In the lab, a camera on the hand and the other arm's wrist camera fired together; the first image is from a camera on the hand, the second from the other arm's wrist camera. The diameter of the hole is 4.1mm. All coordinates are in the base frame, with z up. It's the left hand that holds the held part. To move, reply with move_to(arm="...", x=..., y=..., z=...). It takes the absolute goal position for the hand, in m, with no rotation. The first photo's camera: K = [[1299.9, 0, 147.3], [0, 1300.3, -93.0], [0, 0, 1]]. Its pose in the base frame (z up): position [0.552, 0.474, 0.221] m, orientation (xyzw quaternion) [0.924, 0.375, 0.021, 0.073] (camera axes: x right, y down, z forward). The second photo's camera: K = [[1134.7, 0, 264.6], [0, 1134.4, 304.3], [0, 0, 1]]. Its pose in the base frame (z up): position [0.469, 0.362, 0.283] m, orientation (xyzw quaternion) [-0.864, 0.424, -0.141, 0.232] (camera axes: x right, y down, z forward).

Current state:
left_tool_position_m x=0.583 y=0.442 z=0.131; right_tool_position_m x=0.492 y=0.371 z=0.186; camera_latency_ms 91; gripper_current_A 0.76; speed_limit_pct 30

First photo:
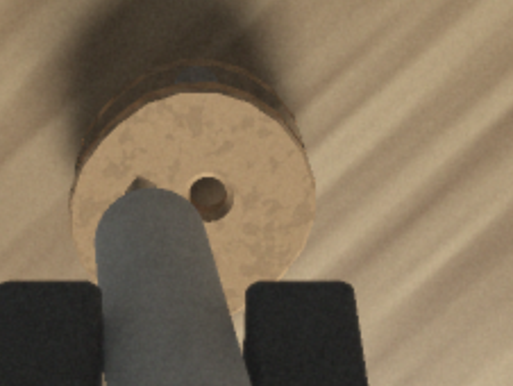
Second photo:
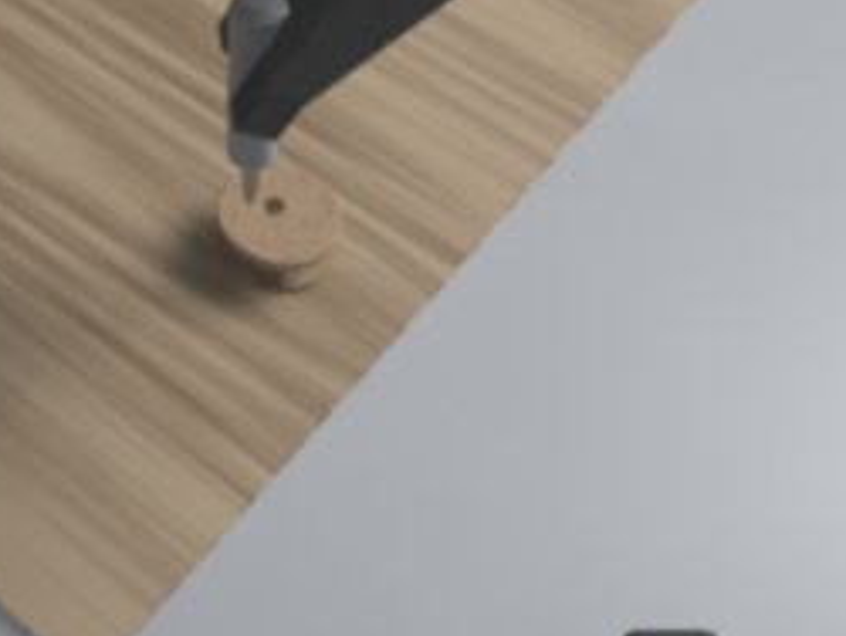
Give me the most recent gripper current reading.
0.76 A

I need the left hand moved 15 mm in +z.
move_to(arm="left", x=0.583, y=0.442, z=0.146)
